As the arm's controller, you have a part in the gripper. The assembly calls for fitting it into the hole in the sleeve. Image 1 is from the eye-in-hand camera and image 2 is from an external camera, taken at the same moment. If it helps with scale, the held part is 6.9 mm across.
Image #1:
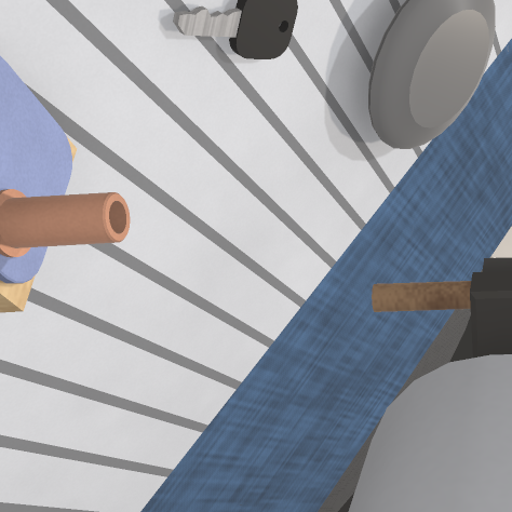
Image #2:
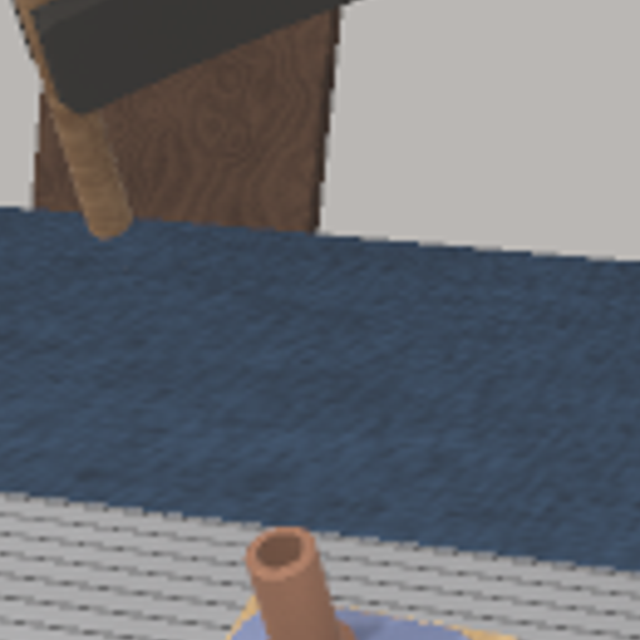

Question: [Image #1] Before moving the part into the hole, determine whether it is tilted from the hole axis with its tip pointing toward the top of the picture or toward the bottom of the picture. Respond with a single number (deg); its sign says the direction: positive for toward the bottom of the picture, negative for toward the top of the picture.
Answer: -1
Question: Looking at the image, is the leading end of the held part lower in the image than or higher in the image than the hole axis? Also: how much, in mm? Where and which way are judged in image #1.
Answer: Lower, 22.4 mm
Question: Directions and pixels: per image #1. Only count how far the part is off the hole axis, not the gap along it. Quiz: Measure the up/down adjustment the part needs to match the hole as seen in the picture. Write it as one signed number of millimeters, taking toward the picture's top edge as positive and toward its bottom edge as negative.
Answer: +22.4 mm
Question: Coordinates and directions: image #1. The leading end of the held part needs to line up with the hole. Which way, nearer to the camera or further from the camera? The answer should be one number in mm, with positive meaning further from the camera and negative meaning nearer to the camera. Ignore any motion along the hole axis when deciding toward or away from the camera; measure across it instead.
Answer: -12.9
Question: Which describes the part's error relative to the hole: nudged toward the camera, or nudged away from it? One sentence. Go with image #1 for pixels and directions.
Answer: It's nudged away from the camera.
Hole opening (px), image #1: [118, 217]
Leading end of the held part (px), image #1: [374, 297]
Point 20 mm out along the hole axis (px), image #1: [205, 212]
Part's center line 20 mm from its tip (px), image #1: [456, 295]
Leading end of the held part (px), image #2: [110, 223]
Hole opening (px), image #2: [280, 550]
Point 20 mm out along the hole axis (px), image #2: [254, 461]
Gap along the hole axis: 54.7 mm
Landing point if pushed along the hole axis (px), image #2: [187, 475]
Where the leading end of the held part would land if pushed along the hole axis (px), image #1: [150, 310]
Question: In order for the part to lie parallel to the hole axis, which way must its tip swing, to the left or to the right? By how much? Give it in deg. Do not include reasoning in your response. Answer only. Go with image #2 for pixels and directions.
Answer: 0 degrees
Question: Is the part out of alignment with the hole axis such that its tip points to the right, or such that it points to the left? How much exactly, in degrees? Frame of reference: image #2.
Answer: 0 degrees
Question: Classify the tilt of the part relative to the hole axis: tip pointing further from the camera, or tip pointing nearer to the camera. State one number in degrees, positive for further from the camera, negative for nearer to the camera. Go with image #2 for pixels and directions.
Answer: -1
